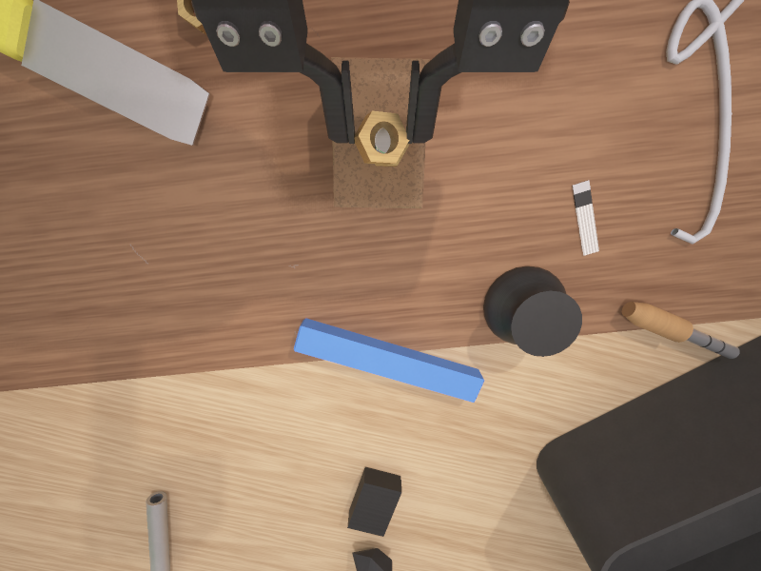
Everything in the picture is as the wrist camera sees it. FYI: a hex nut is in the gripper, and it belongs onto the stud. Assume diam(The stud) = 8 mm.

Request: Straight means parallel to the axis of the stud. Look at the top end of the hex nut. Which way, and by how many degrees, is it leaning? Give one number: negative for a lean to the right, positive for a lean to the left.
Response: -17.8°
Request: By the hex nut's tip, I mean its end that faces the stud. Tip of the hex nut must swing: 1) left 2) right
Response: 2
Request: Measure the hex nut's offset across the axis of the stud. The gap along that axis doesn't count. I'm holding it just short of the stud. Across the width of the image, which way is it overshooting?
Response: To the left.
